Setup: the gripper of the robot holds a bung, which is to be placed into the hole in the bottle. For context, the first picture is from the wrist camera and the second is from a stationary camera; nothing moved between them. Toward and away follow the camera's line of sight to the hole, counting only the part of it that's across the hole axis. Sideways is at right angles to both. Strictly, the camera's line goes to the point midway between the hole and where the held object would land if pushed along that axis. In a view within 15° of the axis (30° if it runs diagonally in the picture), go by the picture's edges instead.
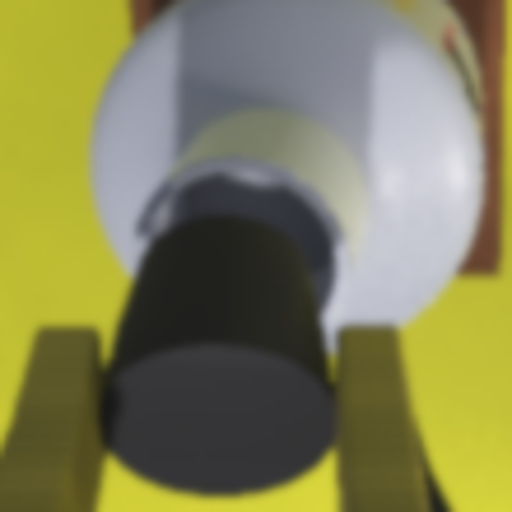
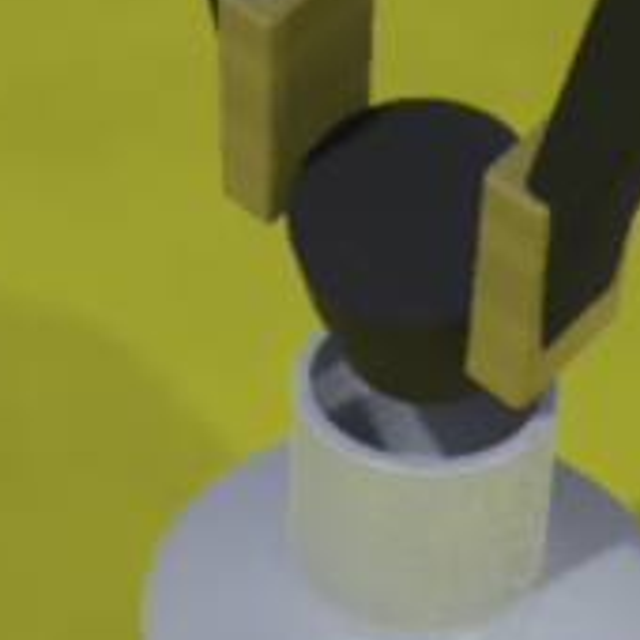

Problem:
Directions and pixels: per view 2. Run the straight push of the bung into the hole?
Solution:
Not yet. Swing the bung's back end 5 degrees right and 22 degrees away from the camera, pivoting on its leading end. Move the bung 1 mm towards the camera. Then guide it straight in.
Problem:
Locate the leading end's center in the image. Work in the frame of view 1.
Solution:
(223, 279)
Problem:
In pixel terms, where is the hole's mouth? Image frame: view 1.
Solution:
(240, 264)
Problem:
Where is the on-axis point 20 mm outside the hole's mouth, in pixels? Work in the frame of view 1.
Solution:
(211, 323)
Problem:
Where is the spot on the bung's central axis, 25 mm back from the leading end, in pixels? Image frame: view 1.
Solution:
(218, 423)
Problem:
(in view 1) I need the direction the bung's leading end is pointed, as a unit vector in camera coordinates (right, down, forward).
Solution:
[-0.01, -0.70, 0.72]
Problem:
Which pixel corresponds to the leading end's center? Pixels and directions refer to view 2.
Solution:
(432, 315)
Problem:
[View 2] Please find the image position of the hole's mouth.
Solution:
(425, 378)
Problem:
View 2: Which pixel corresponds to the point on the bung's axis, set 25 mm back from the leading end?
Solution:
(417, 211)
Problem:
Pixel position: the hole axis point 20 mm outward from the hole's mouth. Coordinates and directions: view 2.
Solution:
(433, 250)
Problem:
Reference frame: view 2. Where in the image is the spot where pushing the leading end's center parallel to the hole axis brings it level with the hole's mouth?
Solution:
(428, 371)
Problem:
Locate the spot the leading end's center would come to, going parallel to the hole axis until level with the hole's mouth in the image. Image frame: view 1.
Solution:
(235, 255)
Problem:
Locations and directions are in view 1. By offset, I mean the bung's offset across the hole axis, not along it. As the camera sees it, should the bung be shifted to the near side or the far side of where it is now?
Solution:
the far side
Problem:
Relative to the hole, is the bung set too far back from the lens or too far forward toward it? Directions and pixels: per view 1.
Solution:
Too far forward toward the lens, 1 mm.
